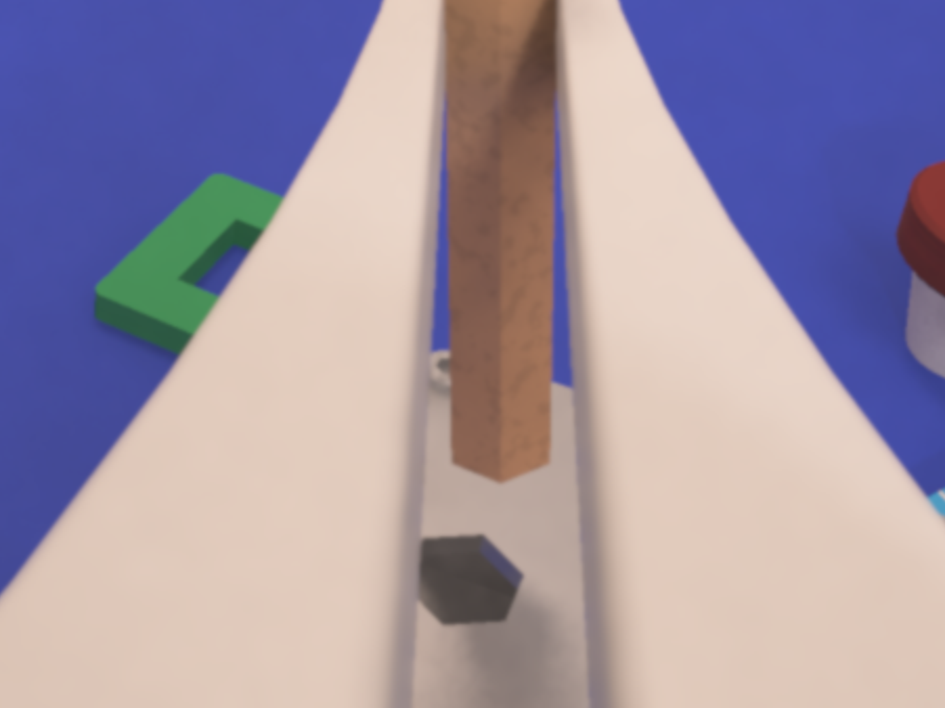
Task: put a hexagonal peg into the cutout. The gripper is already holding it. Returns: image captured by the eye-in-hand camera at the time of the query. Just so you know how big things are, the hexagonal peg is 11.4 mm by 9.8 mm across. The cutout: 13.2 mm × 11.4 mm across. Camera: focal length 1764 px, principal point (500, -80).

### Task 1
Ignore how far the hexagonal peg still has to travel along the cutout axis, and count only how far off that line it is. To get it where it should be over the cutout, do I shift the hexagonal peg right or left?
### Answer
left
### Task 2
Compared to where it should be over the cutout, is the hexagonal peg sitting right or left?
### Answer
right
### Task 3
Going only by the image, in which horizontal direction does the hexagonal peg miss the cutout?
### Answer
Rightward
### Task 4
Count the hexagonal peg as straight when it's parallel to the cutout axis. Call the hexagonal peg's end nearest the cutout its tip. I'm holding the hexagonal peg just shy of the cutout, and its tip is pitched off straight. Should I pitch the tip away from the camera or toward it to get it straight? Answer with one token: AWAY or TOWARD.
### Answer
AWAY
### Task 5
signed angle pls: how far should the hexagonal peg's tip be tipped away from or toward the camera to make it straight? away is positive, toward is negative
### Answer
+2°
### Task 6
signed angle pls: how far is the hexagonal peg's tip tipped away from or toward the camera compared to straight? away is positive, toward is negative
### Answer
-2°
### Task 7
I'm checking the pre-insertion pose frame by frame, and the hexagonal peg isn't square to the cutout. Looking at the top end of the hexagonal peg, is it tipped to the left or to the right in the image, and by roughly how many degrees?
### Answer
To the left, about 9°
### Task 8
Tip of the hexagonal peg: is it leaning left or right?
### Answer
Right.
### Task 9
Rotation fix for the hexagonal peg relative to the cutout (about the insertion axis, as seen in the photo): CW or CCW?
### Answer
CW
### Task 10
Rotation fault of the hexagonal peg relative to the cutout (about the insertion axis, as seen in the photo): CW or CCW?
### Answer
CCW
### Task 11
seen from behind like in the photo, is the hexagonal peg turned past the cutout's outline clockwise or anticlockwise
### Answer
anticlockwise
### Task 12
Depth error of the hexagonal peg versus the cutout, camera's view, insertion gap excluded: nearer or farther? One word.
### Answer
farther
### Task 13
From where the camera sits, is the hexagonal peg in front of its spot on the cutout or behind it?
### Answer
behind
